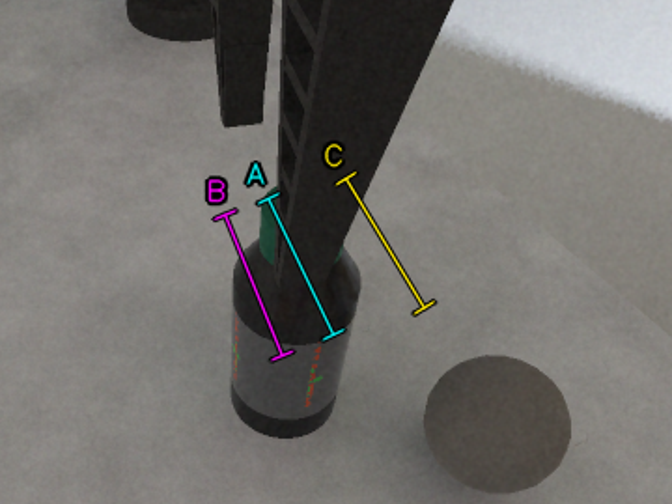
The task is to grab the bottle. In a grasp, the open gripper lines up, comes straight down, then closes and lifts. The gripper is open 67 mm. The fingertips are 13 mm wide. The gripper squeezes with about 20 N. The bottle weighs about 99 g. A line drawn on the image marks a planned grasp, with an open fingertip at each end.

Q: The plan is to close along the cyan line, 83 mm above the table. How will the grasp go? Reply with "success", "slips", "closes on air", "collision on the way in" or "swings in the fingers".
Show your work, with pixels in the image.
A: Open fingertips: (268, 198) and (333, 334)
Way in: clear.
The fingers overlap it by 22 mm from their tips.
Width at the pads: 31 mm
Once gripped, the pads press on it about 30° from head-on.
Weight: about 99 g
Center of mass: (290, 326), 1 mm horizontally from the middle of where it's gripped
The pads can hold that.
Answer: success
